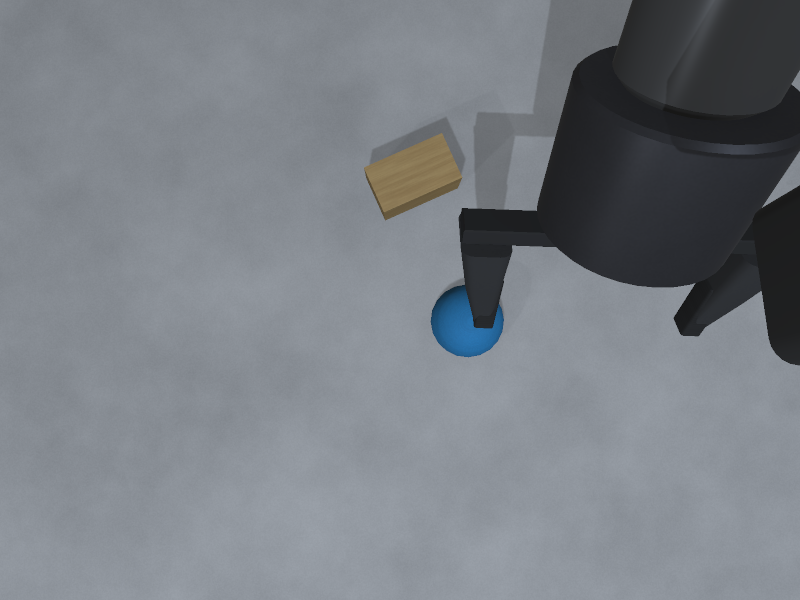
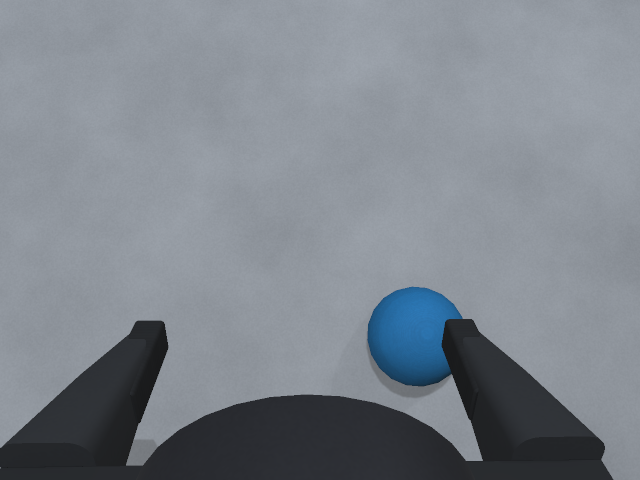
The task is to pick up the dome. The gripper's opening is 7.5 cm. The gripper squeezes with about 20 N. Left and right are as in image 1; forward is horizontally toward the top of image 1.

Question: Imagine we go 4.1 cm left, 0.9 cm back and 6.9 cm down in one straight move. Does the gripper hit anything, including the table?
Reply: Yes
